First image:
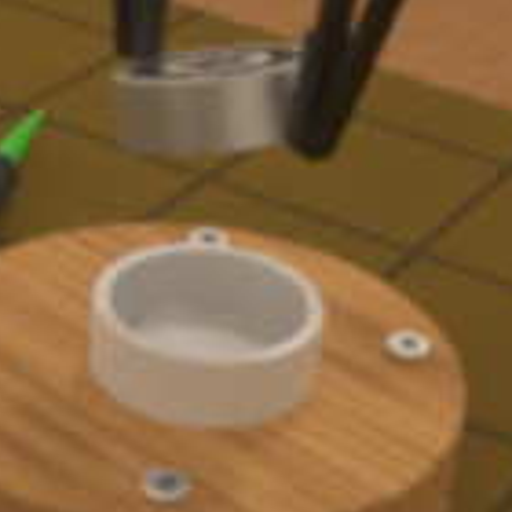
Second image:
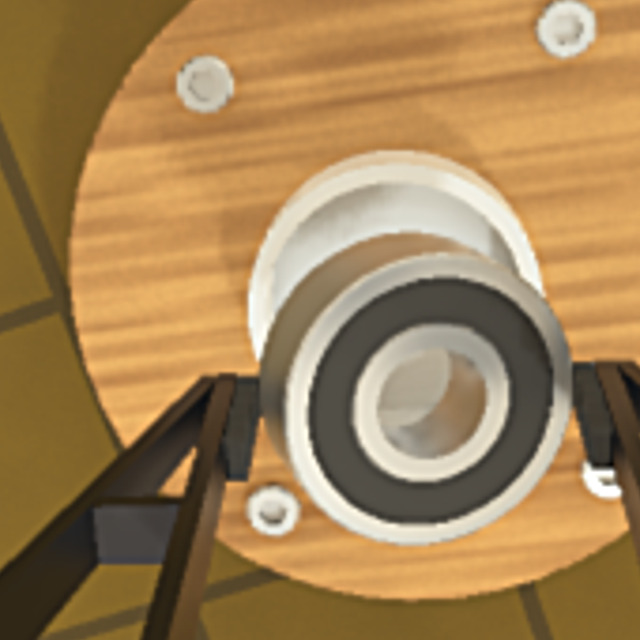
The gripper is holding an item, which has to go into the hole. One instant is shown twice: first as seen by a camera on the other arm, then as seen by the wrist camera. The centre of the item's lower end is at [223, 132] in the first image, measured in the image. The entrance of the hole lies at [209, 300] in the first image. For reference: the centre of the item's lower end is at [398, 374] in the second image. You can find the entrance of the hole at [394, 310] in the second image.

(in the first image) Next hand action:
Swing the item's back end 12 degrees to the right and 15 degrees toward the viewer, pivoting on its leading end. Then push it straight in.
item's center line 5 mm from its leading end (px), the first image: [219, 95]
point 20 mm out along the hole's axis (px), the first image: [221, 175]
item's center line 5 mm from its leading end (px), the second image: [415, 389]
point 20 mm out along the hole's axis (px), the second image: [394, 357]
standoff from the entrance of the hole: 0.0265 m
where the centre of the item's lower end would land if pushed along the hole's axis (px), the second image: [397, 310]
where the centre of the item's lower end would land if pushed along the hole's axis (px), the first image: [207, 299]
